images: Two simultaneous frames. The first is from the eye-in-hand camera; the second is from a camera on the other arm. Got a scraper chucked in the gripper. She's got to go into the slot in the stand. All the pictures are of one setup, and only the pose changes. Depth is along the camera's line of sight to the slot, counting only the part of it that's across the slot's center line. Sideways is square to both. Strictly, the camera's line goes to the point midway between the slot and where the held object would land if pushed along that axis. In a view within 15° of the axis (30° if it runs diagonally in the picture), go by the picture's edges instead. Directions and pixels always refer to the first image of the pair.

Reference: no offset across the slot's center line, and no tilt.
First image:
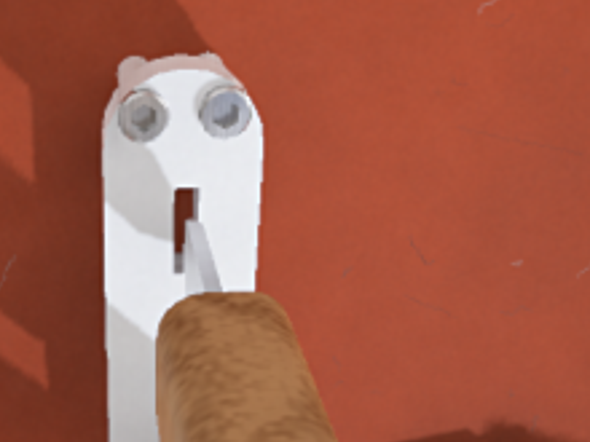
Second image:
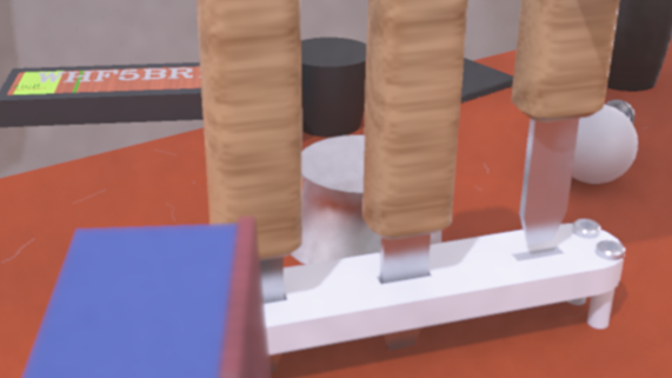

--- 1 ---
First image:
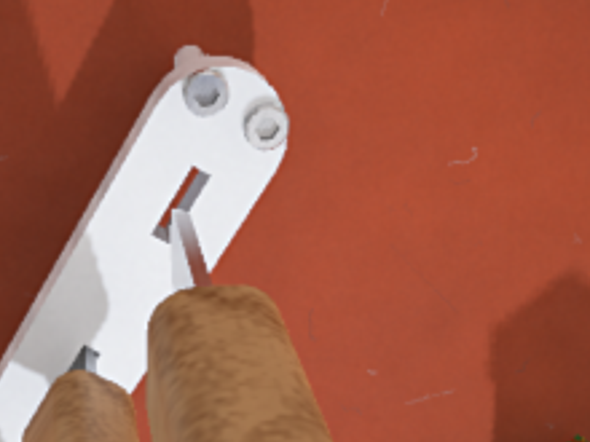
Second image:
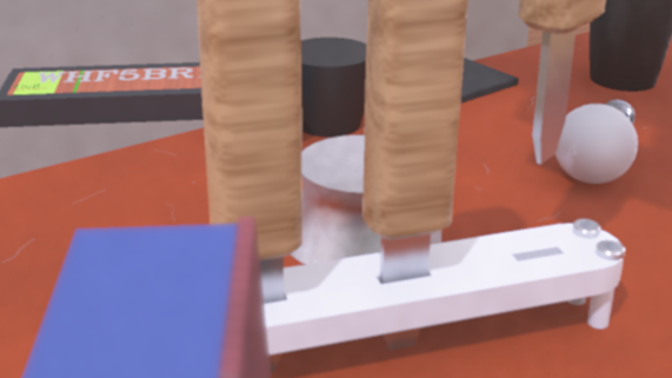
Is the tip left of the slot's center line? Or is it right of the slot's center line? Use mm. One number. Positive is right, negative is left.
-1.9
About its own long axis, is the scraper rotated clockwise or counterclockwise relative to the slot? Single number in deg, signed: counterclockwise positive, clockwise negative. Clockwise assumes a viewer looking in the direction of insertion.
31
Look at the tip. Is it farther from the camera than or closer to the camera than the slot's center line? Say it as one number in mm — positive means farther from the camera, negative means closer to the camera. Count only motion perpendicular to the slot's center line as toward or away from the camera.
-5.4
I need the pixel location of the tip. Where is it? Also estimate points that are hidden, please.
(174, 231)

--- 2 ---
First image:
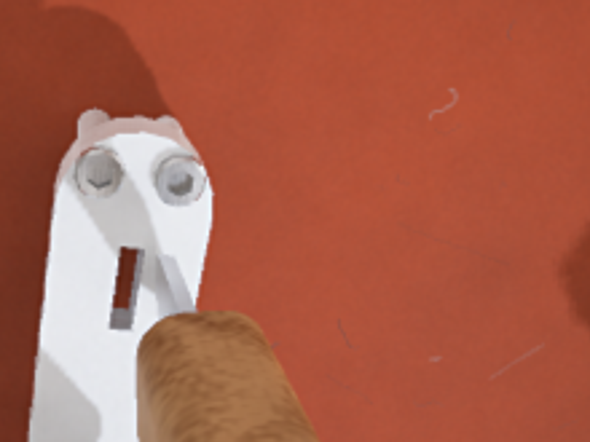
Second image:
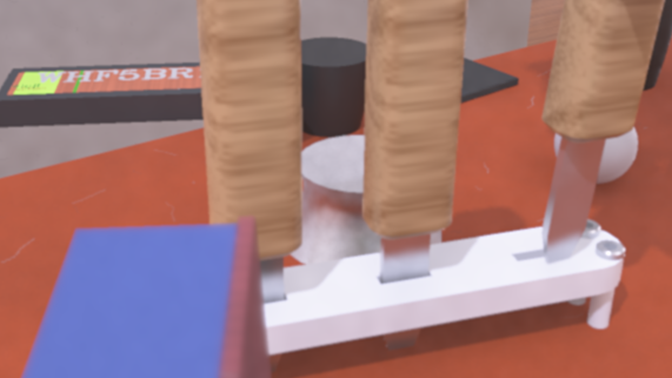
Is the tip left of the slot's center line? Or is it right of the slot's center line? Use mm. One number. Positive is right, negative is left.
4.9
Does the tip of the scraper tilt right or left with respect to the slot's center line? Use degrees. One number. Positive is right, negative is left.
-3
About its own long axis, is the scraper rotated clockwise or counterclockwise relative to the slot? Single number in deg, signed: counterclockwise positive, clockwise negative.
9
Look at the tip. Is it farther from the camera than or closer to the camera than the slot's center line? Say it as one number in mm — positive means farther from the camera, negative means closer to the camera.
-1.3
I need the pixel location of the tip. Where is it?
(159, 276)

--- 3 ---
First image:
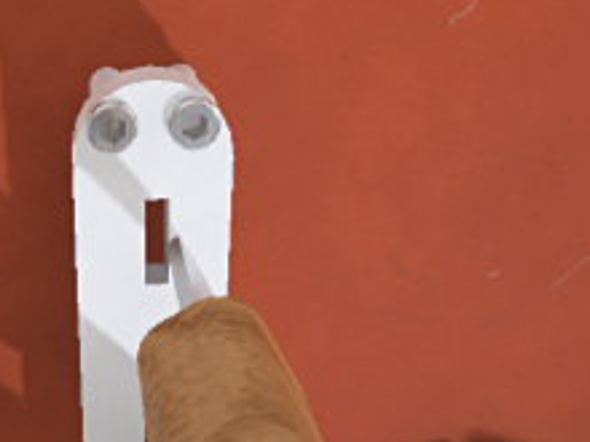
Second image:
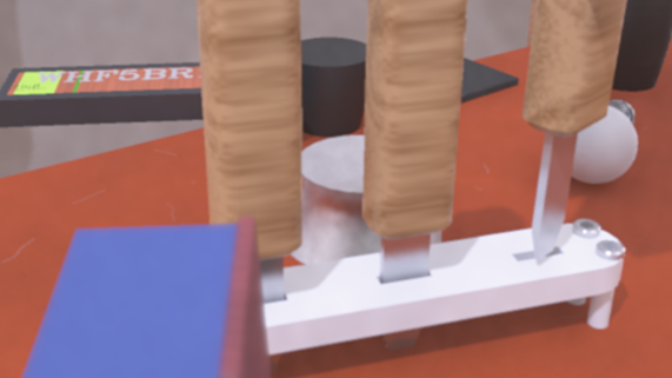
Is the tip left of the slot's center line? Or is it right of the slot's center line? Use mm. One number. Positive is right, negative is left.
3.7
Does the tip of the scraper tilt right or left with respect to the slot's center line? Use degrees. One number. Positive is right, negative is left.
0
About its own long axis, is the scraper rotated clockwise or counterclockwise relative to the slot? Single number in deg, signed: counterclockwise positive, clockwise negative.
30
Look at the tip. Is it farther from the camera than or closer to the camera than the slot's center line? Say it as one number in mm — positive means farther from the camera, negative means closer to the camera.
1.8
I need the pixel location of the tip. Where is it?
(187, 254)

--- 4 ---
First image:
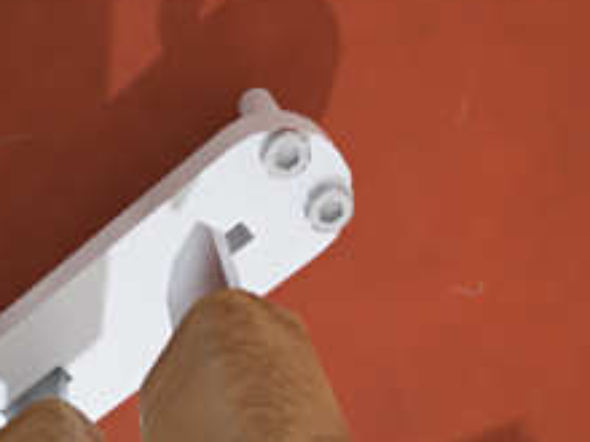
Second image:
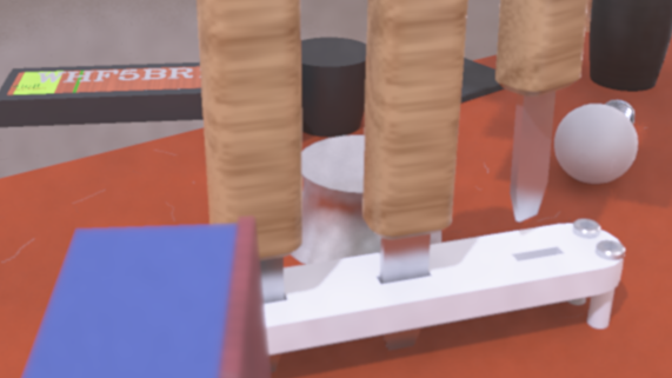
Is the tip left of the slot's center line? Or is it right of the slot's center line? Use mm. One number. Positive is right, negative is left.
-2.5
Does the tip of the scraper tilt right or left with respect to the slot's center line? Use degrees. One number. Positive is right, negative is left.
1
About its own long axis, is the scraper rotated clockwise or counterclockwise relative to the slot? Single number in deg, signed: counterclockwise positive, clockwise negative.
21
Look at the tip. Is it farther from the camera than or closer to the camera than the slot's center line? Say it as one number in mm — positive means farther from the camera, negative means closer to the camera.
-6.7
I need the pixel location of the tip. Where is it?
(188, 241)

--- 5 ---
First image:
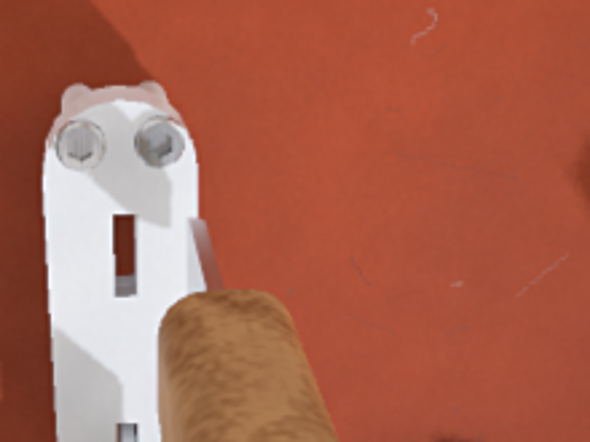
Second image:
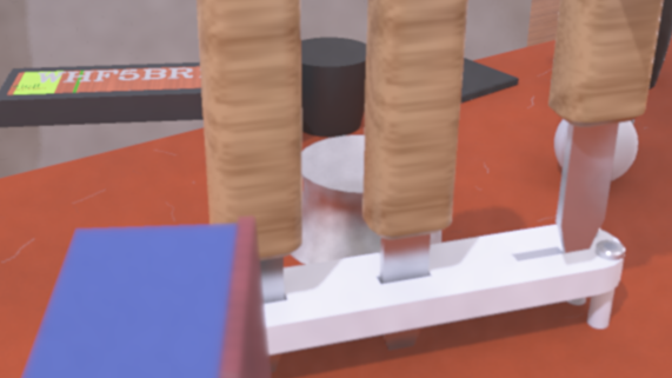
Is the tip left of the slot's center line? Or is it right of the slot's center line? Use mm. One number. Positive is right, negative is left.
9.2
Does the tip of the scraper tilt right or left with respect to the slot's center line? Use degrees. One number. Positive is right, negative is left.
0
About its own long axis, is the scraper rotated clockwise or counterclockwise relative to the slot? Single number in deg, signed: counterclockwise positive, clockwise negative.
0
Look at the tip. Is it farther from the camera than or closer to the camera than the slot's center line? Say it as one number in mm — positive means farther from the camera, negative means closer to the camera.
-2.9
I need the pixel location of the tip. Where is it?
(190, 238)
